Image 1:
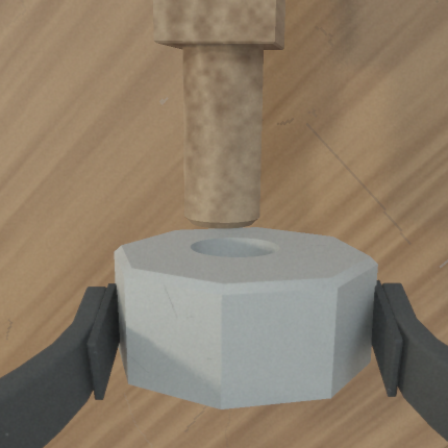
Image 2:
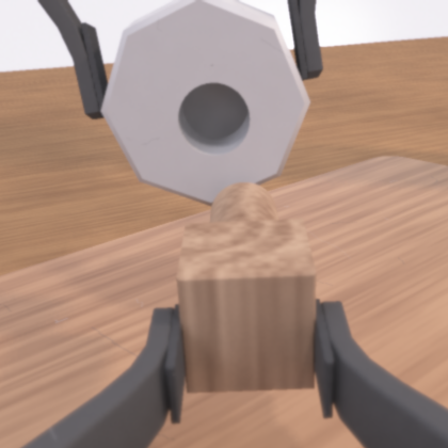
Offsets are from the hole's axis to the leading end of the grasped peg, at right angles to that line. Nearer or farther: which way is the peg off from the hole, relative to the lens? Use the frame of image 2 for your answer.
Farther

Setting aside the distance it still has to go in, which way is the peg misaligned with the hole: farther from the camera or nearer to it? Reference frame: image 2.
Farther

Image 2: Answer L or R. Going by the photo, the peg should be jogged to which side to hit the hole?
L
